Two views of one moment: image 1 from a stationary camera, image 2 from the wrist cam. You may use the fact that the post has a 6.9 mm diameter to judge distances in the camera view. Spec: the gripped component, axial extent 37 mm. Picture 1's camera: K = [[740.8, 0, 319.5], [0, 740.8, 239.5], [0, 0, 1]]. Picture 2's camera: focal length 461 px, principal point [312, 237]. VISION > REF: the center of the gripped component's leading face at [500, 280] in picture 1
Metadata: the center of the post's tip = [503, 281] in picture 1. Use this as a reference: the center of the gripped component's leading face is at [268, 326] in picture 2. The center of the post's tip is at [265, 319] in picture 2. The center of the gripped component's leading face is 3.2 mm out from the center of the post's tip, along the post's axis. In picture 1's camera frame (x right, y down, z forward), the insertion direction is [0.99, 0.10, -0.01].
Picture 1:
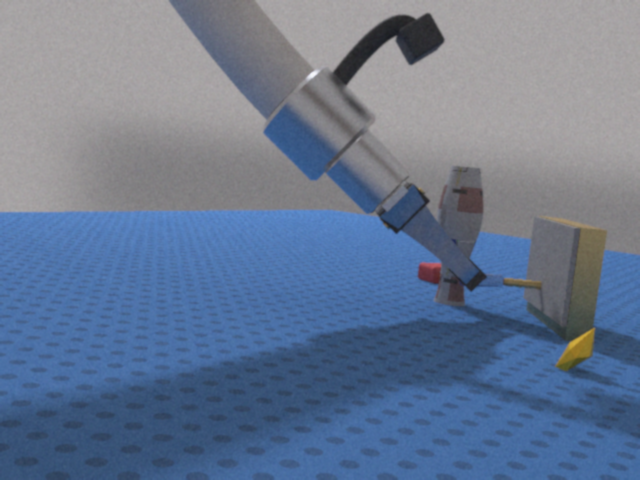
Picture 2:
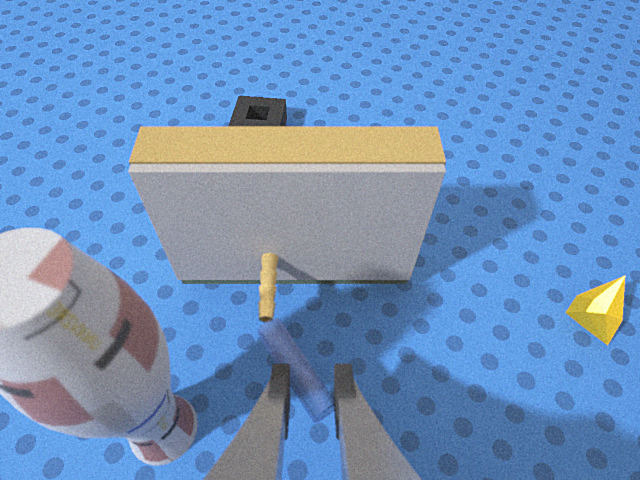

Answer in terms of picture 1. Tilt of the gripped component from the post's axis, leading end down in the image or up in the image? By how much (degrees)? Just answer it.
3.5° up
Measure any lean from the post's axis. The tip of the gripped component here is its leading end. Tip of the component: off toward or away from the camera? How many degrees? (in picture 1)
Away, 33.1°
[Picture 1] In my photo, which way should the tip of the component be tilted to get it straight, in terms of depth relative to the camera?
Toward the camera
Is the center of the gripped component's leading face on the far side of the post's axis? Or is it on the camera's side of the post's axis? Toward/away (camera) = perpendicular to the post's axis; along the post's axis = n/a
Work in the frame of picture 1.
Camera's side
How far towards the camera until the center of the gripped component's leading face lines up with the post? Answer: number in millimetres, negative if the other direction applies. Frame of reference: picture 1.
-1.3
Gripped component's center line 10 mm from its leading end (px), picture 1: [490, 280]
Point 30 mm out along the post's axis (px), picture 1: [464, 277]
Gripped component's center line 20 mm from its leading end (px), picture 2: [297, 370]
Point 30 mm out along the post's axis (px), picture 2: [260, 401]
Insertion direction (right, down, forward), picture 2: [0.00, -0.81, 0.59]
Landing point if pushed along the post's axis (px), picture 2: [269, 318]
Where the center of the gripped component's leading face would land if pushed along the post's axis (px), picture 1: [504, 281]
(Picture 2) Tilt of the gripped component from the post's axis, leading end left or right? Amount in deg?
33.0° left
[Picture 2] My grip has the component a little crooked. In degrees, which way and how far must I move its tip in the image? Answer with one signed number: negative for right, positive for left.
-33.0°
